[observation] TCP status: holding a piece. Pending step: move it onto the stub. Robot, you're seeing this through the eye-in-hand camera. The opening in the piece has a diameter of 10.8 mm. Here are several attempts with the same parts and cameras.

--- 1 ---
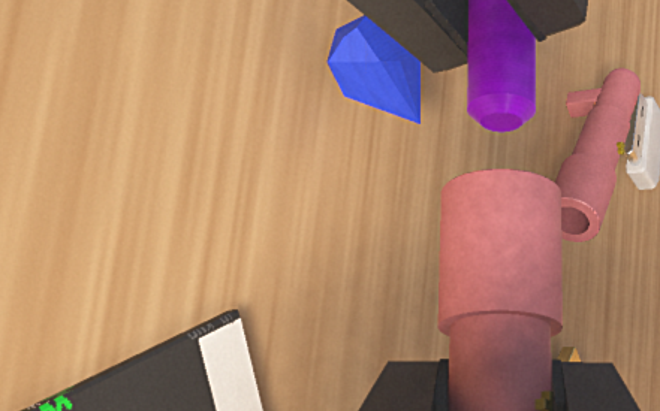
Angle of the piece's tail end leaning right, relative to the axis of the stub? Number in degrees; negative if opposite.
0
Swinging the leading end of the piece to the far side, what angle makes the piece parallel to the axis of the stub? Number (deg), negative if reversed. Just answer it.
0
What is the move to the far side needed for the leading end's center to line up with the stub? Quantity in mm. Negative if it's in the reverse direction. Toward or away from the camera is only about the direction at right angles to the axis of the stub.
0.0
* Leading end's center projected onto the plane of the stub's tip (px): (501, 122)
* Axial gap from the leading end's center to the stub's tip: 11.2 mm

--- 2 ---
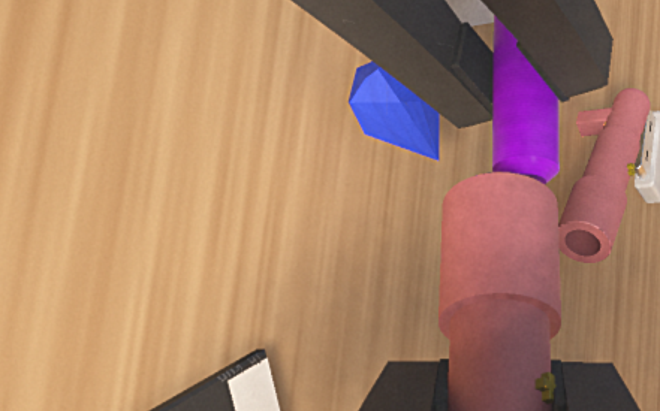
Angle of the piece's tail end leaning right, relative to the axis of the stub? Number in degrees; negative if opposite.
0
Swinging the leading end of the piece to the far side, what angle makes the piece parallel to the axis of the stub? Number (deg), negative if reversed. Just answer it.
-14
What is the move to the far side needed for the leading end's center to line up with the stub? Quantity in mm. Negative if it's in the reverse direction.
+1.1
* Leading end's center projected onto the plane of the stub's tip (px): (500, 179)
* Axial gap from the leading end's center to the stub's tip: 4.3 mm

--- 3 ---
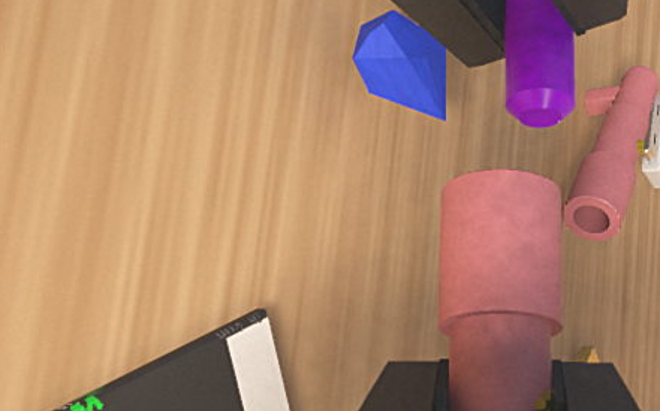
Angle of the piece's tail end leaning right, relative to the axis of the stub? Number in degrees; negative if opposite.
0
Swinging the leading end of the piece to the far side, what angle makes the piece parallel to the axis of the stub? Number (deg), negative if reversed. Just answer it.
0
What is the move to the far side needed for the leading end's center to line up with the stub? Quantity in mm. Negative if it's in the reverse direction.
-2.2
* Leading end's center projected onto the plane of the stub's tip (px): (501, 125)
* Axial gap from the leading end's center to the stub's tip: 10.7 mm

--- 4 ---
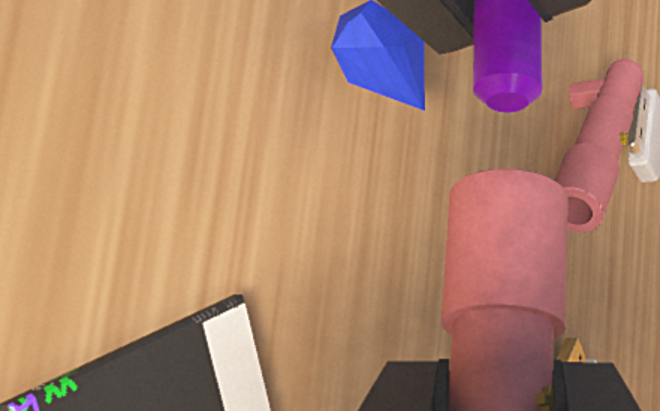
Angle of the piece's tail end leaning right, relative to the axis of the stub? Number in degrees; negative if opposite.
-2
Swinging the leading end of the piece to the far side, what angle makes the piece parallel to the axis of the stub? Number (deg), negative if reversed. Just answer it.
-4
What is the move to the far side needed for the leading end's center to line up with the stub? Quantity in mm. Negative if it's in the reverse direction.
-3.1
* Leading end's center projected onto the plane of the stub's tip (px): (508, 112)
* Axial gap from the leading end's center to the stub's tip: 13.5 mm

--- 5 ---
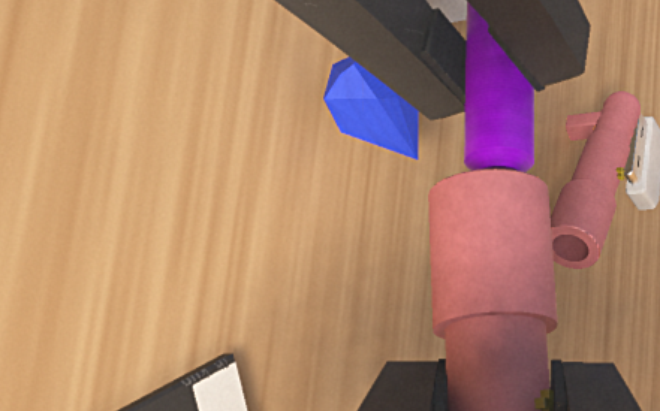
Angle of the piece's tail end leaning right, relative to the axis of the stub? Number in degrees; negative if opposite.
+3
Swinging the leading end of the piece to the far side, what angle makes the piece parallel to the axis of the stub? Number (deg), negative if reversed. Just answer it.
+1
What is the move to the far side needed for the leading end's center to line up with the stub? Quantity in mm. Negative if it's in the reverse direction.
+0.4
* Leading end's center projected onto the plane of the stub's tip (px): (488, 173)
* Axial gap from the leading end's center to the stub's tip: 3.0 mm

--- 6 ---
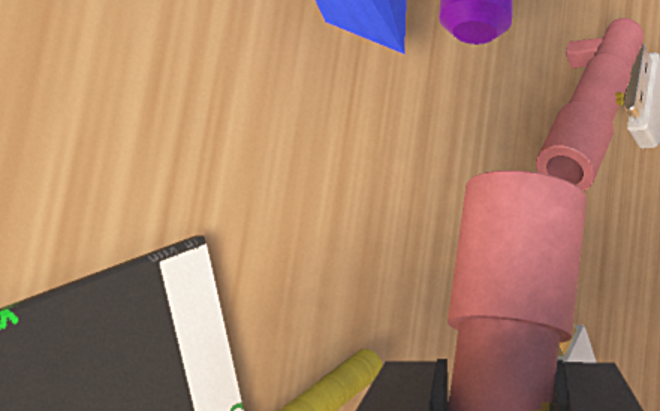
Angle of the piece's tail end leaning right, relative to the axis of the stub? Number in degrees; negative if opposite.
-5
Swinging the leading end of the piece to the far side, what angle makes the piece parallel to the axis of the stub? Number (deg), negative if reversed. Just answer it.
+3
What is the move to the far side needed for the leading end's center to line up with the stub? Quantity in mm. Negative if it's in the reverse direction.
-8.7
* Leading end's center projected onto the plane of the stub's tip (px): (530, 66)
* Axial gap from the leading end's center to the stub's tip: 19.7 mm

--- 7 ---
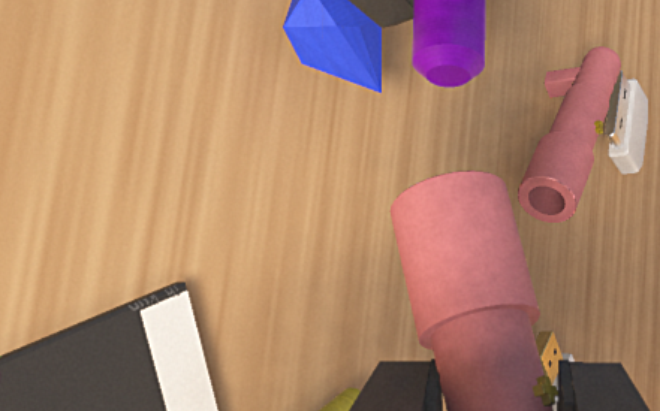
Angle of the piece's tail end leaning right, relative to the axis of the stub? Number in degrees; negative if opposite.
+14
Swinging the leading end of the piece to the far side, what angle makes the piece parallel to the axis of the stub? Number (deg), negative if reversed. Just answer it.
-3
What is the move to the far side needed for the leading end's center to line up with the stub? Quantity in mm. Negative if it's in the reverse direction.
-10.3
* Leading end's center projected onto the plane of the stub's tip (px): (450, 111)
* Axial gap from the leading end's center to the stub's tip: 14.1 mm

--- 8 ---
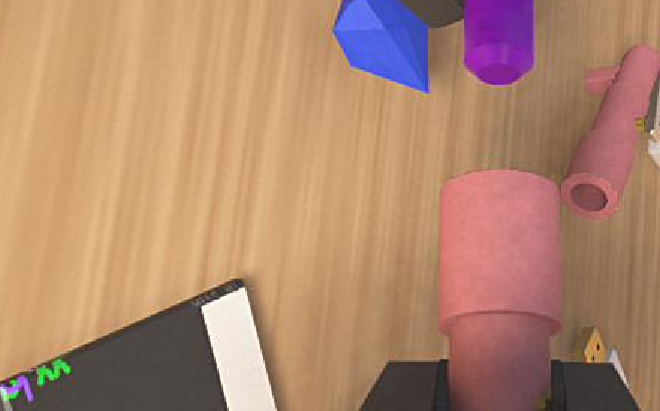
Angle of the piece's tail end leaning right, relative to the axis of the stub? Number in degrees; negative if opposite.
0
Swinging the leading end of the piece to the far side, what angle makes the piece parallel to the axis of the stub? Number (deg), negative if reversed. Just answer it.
0
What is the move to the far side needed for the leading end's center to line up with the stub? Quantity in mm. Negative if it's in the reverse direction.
-5.1
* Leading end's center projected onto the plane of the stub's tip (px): (499, 92)
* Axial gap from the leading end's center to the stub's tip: 16.2 mm
